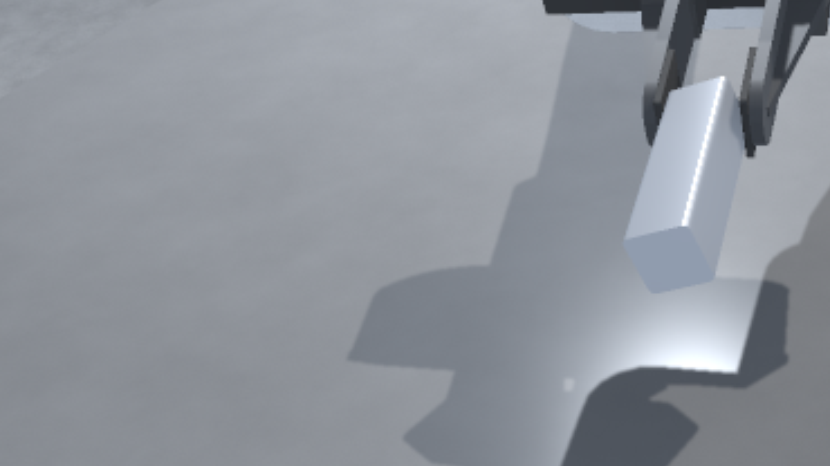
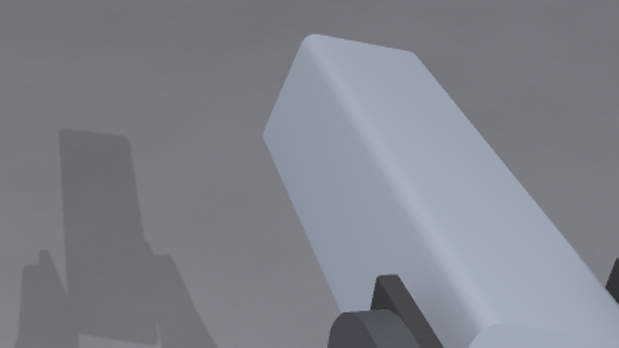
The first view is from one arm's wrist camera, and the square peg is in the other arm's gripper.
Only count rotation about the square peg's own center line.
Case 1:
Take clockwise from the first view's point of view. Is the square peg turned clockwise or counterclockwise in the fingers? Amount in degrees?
16 degrees counterclockwise
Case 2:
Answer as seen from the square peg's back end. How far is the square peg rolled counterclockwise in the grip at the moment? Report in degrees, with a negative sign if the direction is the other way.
-16
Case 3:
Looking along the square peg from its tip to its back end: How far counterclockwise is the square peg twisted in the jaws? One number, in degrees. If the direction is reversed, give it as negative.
16
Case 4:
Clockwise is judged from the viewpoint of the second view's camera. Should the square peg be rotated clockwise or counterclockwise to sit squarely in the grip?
counterclockwise
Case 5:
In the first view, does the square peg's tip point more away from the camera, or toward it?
toward
